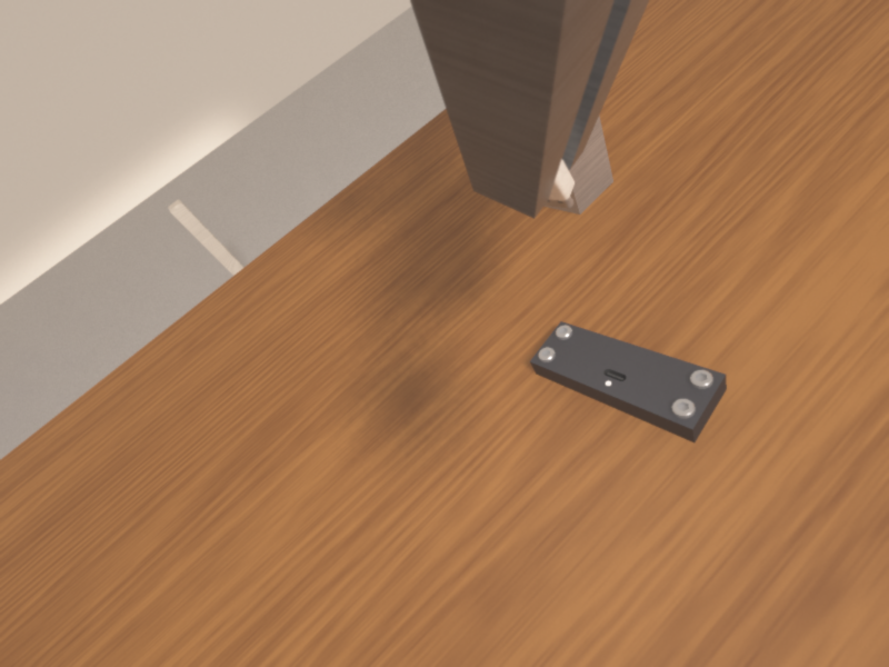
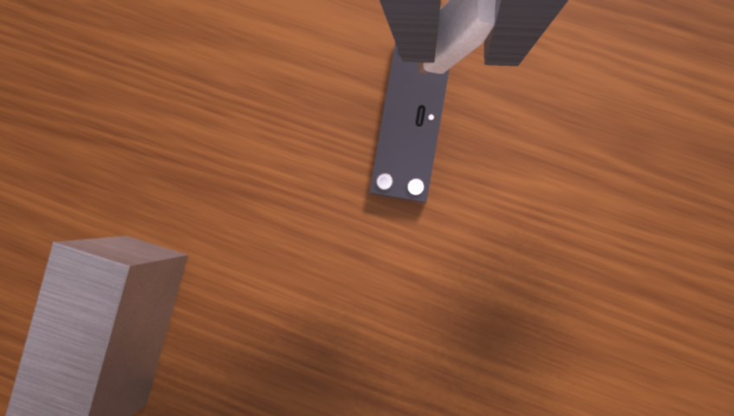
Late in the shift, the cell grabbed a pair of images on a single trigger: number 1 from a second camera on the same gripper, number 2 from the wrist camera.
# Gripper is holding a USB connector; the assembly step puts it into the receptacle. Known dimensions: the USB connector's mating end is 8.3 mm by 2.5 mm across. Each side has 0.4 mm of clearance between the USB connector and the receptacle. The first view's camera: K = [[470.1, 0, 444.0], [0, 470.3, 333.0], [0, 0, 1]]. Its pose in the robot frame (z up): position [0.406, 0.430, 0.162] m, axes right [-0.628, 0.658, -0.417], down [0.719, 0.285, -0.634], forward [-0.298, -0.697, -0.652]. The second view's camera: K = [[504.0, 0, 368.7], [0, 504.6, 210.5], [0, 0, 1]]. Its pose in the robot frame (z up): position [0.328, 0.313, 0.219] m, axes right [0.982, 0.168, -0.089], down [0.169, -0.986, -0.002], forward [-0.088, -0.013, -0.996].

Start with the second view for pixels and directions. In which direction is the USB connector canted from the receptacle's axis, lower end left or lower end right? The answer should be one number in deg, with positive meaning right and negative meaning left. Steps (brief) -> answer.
Lower end at [423, 59]
30 mm back along its center line: [482, 5]
If it were straight, that would be at [425, 13]
The difference has a component of 57.9 px right
At about 5.08 px/mm, that's 57.9 / 5.08 = 11.4 mm
Its top leans asin(11.4 / 30) = 22° that way, so its lower end points left
Answer: -22
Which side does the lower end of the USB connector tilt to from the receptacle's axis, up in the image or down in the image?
down
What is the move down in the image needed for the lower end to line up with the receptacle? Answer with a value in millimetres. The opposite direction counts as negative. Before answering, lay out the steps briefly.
Lower end at [423, 59], receptacle at [420, 115]
Gap along the axis ≈ 79.5 mm
Pushed straight in, it lands at [419, 117]
Its miss has a component of 1.5 px down in the image
Scale that way ≈ 2.42 px/mm
Offset = 1.5 / 2.42 = 0.6 mm
Answer: -0.6
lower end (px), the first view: [559, 203]
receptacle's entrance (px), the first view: [614, 374]
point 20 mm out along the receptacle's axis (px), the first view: [604, 342]
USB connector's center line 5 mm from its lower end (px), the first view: [553, 193]
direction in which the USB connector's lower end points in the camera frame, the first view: [0.52, 0.29, 0.80]
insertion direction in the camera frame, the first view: [0.42, 0.63, 0.65]
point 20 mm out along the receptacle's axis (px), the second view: [421, 105]
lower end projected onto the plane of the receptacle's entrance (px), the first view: [613, 373]
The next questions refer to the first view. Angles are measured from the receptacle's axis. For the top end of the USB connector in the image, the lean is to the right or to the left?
left
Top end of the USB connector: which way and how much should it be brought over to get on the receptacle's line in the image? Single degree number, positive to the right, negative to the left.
9°
